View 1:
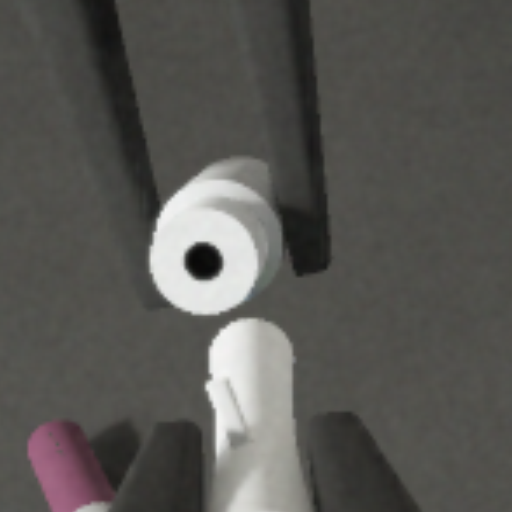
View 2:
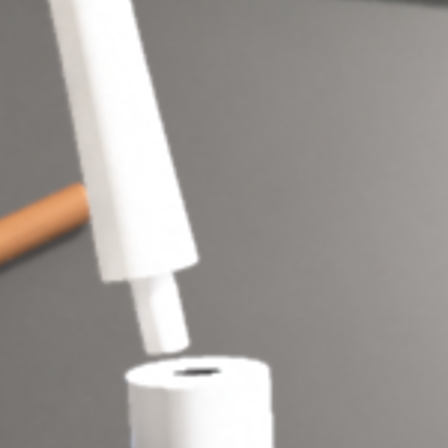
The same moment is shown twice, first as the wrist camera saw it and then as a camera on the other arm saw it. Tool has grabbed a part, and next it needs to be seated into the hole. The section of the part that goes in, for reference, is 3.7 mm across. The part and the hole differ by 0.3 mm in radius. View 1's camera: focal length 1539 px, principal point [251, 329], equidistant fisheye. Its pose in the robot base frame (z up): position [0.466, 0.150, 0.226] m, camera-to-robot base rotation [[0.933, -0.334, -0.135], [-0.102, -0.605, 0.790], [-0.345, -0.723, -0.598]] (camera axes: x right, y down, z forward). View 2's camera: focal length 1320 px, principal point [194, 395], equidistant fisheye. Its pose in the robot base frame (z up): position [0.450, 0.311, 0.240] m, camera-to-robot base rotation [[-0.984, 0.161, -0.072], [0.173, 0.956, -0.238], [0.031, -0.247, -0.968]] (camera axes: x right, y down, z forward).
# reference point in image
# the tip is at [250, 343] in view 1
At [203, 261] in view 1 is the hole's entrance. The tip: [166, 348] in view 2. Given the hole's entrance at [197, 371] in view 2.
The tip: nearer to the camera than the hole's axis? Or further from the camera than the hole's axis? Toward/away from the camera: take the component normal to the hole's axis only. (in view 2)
Further
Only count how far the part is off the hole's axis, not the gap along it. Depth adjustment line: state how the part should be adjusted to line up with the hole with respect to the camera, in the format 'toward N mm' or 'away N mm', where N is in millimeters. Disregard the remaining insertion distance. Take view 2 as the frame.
toward 9.8 mm
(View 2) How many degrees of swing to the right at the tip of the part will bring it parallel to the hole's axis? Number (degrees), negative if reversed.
-9
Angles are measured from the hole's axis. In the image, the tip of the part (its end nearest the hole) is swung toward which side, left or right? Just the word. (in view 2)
right
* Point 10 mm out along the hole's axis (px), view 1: [186, 282]
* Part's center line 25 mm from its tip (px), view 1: [254, 404]
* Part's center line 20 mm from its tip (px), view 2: [117, 129]
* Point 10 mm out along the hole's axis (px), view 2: [190, 250]
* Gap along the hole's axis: 0.04 cm
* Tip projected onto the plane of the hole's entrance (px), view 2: [167, 353]
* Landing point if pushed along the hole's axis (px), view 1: [251, 342]
